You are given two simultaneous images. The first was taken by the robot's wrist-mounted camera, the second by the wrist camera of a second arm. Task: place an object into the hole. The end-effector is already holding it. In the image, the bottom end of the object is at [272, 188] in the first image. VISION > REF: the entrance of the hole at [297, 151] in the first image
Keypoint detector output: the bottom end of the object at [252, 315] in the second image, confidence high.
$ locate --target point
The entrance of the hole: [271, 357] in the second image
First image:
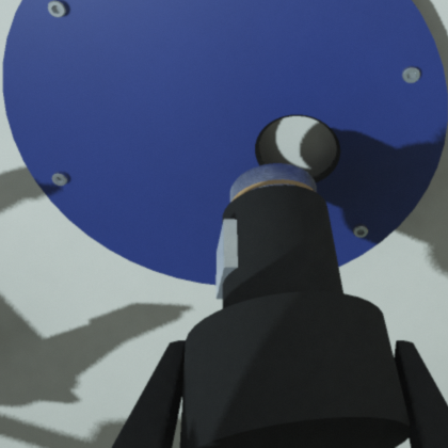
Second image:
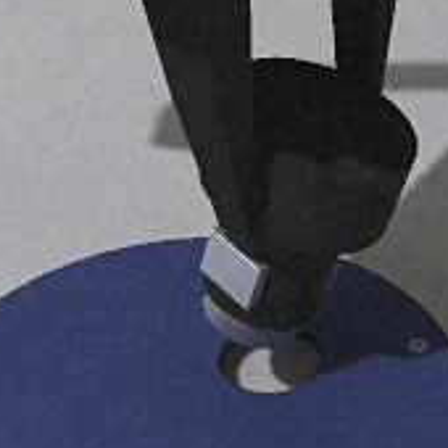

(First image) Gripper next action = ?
Tilt the object's rear end 9.5 degrees left and 15.8 degrees closer to the camera, pivoting on its tip. Move the object 5.2 mm right. Then slide it straight in.
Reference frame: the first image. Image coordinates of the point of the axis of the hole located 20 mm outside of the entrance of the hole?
[295, 205]
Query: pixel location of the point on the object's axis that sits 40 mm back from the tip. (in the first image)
[292, 396]
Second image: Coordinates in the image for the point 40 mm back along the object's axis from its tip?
[309, 150]
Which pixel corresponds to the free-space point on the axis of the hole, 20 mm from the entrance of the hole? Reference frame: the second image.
[265, 280]
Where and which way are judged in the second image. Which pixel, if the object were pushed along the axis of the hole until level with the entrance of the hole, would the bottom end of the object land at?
[256, 371]
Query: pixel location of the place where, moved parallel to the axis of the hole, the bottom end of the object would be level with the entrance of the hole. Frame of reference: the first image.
[277, 150]
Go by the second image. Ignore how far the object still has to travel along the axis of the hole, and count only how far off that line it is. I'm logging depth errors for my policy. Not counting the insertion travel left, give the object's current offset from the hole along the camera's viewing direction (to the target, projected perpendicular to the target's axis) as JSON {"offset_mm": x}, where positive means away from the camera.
{"offset_mm": -4.1}
